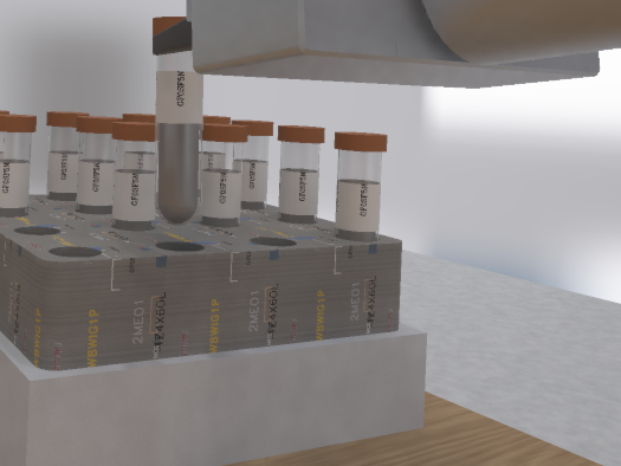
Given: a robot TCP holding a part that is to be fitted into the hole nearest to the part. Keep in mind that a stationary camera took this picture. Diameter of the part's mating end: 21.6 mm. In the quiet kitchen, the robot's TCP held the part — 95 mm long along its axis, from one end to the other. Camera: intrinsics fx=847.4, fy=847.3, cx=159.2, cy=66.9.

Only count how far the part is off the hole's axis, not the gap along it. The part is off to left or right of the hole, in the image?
Left
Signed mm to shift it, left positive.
-1.6 mm
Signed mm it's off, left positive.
1.6 mm
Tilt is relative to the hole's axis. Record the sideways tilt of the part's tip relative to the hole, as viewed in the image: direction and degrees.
Right, 2°
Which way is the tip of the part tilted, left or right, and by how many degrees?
Right, 2 degrees
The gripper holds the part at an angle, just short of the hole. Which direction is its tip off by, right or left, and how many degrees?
Right, 2 degrees
